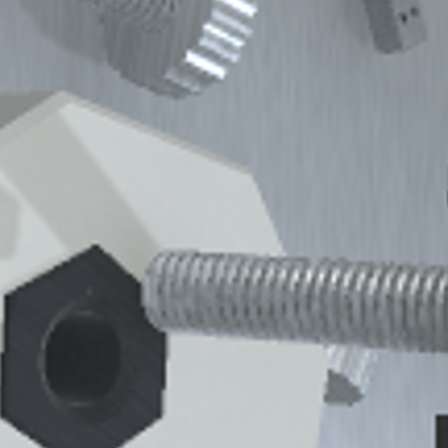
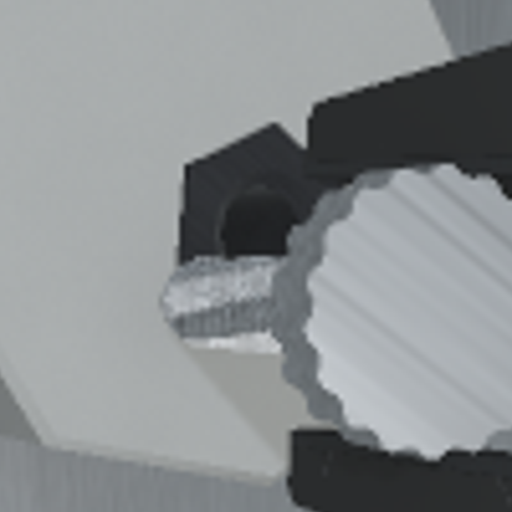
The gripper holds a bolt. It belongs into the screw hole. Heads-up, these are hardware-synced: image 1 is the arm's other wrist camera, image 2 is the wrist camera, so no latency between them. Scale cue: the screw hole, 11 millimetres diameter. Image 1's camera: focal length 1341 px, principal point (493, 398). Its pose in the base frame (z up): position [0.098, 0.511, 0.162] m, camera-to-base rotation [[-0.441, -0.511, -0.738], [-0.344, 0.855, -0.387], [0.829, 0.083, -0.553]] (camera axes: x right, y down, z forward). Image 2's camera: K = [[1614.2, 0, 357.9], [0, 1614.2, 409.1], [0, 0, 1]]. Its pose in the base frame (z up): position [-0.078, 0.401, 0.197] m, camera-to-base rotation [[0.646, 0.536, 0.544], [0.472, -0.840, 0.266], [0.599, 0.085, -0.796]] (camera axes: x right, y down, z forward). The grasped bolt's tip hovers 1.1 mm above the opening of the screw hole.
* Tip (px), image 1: (166, 291)
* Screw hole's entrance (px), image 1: (94, 360)
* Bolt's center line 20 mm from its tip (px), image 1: (312, 301)
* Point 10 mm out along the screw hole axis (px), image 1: (154, 366)
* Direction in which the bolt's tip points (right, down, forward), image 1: [-0.92, -0.08, 0.38]
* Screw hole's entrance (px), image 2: (269, 234)
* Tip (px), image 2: (201, 302)
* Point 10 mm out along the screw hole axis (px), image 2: (319, 234)
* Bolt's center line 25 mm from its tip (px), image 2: (287, 305)
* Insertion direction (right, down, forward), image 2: [-0.60, -0.08, 0.80]
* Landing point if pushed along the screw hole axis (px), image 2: (196, 301)
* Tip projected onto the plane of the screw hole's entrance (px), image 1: (160, 291)
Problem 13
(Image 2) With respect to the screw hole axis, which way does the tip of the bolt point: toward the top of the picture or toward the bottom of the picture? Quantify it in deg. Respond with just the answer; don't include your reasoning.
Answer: 0.8° down
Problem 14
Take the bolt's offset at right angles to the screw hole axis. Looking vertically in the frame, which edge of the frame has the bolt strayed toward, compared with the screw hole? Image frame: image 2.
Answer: The bottom edge
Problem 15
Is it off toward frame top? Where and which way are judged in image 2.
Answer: No
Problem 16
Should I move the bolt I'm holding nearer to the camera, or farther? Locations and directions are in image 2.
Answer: I should move it farther.
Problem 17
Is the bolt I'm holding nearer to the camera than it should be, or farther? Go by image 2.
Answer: It's nearer than it should be.
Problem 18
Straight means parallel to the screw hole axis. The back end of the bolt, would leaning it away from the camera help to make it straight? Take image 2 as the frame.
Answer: Yes
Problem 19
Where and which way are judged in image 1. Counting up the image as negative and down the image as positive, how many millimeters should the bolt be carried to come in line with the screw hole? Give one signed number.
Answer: +8.6 mm
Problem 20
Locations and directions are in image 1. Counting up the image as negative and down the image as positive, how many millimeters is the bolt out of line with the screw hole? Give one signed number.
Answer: -8.6 mm
